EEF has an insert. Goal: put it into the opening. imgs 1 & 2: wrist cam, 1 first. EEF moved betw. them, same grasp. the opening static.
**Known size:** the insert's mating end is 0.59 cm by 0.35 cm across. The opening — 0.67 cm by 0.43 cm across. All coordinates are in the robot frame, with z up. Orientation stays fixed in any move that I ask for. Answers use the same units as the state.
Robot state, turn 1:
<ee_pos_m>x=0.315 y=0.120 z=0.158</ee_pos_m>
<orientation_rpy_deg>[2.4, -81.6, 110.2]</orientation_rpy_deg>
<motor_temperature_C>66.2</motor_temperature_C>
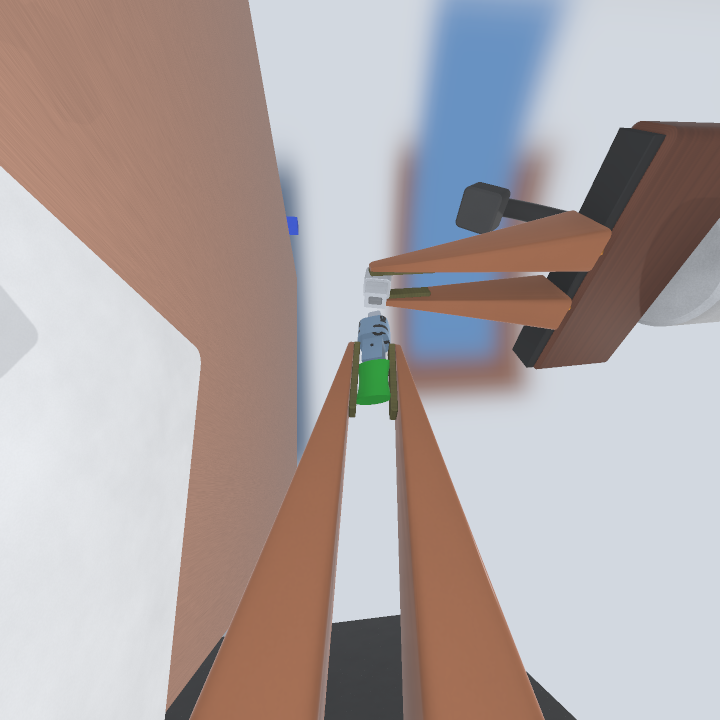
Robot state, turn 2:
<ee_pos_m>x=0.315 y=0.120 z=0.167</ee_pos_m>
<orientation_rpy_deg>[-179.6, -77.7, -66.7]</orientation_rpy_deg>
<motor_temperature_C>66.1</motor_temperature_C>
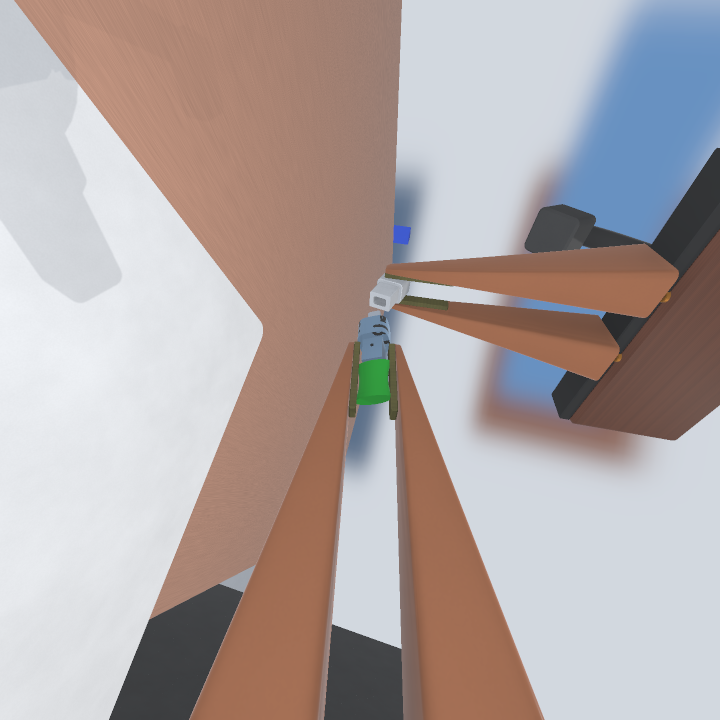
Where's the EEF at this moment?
x=0.315 y=0.120 z=0.167

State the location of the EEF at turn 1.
x=0.315 y=0.120 z=0.158

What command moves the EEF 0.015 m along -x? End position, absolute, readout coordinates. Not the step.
x=0.300 y=0.120 z=0.167
